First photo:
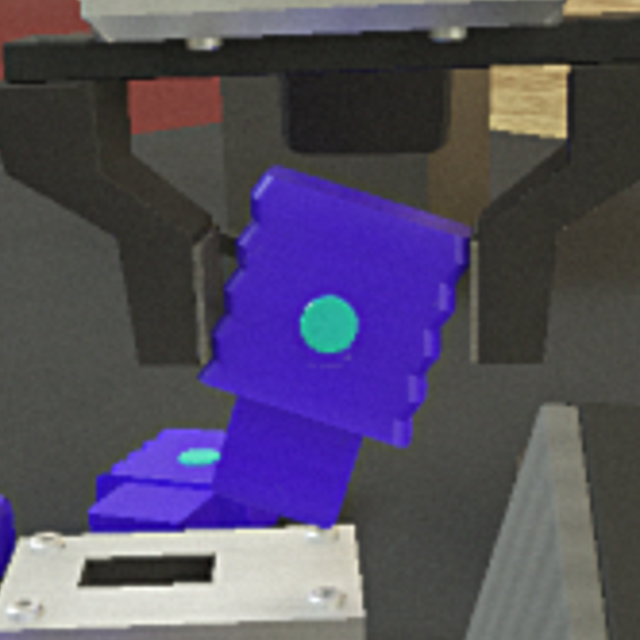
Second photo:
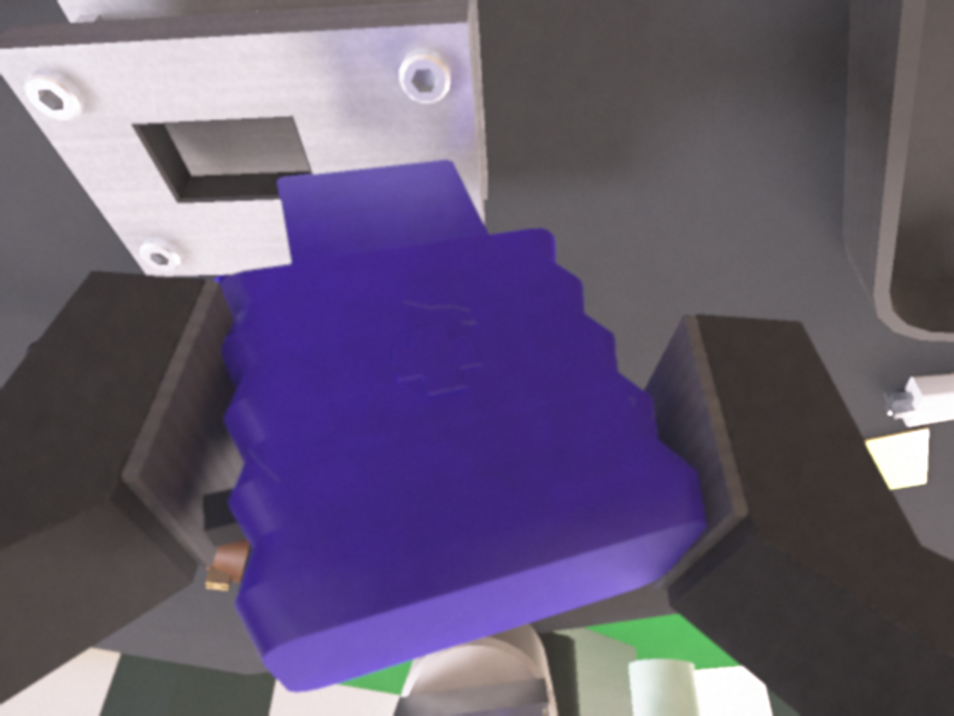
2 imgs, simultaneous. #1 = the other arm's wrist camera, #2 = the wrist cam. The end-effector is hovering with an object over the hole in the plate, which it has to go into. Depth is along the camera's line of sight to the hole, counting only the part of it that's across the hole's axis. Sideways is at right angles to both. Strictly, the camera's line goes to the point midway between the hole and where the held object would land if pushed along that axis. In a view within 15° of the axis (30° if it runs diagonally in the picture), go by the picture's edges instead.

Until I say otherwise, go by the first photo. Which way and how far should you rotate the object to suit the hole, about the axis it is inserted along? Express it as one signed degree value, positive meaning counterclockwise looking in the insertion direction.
+8°

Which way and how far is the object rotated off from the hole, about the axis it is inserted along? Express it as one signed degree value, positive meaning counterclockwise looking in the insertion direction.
-8°

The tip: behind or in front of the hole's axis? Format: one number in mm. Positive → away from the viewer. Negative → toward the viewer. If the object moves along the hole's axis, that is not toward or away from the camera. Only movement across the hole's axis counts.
-1

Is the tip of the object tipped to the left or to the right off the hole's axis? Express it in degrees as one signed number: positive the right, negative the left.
-19

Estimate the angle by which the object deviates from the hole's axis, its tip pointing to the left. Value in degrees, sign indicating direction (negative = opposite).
19

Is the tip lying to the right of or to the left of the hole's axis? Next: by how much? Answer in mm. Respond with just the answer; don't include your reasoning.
21 mm right

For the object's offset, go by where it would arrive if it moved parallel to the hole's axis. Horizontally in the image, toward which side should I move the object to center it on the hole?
The left.
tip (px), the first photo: (274, 501)
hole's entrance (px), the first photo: (147, 570)
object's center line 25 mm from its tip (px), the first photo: (320, 357)
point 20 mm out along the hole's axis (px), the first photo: (139, 455)
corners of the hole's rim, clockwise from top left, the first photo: (88, 558), (213, 554), (210, 582), (79, 587)
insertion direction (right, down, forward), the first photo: [0.05, 0.93, 0.38]
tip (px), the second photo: (370, 207)
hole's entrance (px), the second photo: (231, 163)
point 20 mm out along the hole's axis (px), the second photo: (184, 264)
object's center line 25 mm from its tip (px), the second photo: (417, 354)
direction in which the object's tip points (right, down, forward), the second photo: [-0.30, -0.74, 0.60]
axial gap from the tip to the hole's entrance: 11 mm
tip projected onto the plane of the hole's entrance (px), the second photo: (380, 154)
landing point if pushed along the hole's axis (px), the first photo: (277, 564)

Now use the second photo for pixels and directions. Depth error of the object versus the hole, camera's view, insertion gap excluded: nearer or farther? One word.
nearer

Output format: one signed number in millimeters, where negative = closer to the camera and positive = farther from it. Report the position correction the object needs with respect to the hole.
11

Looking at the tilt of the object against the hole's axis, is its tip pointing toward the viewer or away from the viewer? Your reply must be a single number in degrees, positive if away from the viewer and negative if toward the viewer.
11

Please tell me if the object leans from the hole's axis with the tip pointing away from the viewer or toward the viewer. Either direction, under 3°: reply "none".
away
